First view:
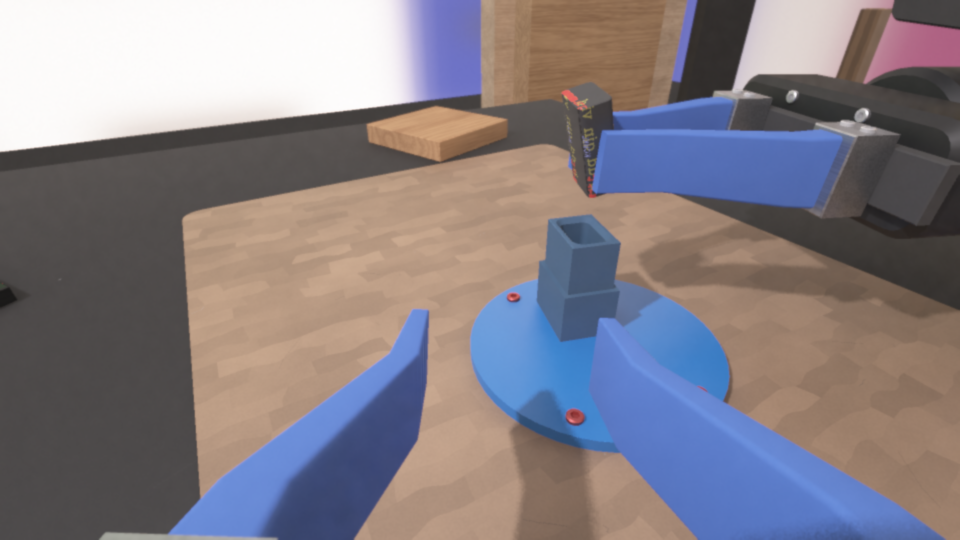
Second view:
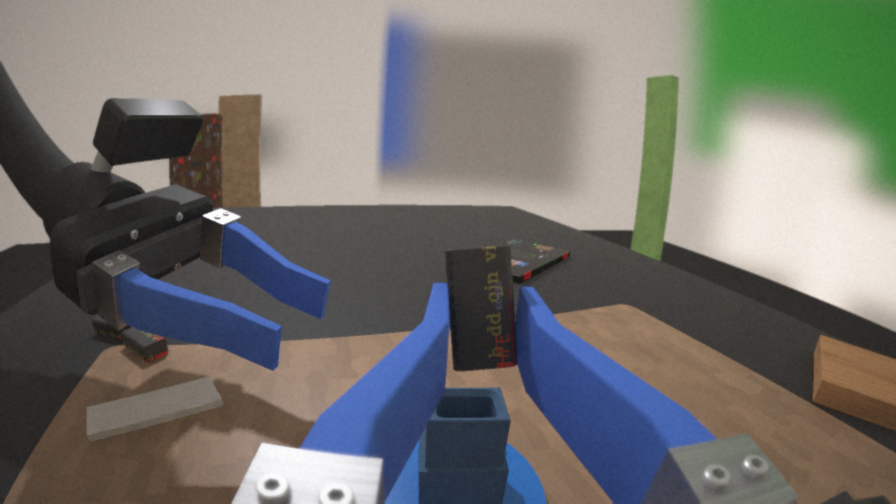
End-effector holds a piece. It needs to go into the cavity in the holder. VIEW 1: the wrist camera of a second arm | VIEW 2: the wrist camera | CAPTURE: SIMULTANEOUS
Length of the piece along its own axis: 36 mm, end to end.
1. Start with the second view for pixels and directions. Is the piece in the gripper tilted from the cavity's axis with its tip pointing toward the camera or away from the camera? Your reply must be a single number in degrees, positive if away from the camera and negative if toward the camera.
-14
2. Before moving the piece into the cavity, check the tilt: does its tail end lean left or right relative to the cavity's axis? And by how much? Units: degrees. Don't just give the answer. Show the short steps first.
Tip at (484, 364)
30 mm back along its center line: (478, 267)
If it were straight, that would be at (493, 272)
The difference has a component of 15.6 px left
At about 3.43 px/mm, that's 15.6 / 3.43 = 4.5 mm
Its tail end leans asin(4.5 / 30) = 9° that way, so its tip points right
Final answer: Left, 9°
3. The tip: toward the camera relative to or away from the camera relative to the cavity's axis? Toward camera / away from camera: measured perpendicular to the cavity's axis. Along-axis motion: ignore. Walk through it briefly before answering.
The second view: tip at (484, 364), cavity at (466, 402)
The first view: tip at (594, 183), cavity at (582, 229)
Let g be the gap along the axis, d the offset away from the second view's camera, and s the offset to the right in the second view
s ≈ 4.5 mm
In the second view it looks 12.4 mm out along the axis: 0.81 g + 0.59 d - 0.01 s = 12.4
In the first view it looks 2.4 mm across the axis (right is positive): -0.96 d - 0.29 s = 2.4
Solving: g = 18.2 mm, d = -3.9 mm
Final answer: Toward
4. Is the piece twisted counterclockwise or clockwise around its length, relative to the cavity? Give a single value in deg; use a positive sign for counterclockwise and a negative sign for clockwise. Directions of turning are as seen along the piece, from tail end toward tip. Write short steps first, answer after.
Across its tip, its midline runs from (452, 366) to (515, 361)
Matched to the cavity, that would run from (453, 367) to (514, 361)
So it's rolled about 2° clockwise
Final answer: -2
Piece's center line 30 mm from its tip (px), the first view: (587, 110)
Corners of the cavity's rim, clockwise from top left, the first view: (558, 221), (587, 217), (608, 239), (577, 242)
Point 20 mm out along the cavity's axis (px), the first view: (588, 182)
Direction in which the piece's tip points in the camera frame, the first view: [0.26, 0.72, 0.64]
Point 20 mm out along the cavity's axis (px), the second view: (471, 351)
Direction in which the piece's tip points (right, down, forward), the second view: [0.07, 1.00, -0.01]
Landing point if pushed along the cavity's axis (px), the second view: (479, 410)
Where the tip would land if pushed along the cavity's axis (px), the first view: (589, 224)
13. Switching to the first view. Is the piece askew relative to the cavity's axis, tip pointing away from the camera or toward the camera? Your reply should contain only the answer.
Away
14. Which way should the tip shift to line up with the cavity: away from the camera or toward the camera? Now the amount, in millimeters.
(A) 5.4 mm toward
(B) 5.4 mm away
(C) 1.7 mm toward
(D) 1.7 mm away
A
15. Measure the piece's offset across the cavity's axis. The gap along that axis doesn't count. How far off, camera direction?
5.4 mm too far from the camera.
